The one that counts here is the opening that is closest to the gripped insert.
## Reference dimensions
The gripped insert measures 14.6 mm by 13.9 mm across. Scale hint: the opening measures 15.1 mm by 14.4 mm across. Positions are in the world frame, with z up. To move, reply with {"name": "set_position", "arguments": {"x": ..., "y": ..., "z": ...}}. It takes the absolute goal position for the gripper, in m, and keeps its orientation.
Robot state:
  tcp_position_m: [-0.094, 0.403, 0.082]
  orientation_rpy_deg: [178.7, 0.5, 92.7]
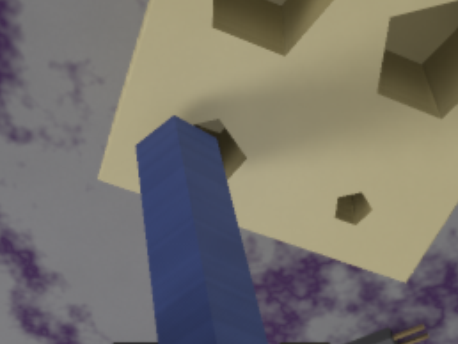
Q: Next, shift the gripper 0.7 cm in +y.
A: {"name": "set_position", "arguments": {"x": -0.094, "y": 0.410, "z": 0.082}}
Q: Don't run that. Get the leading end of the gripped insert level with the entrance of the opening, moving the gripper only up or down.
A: {"name": "set_position", "arguments": {"x": -0.094, "y": 0.403, "z": 0.080}}
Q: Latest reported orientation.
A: [178.7, 0.5, 92.7]
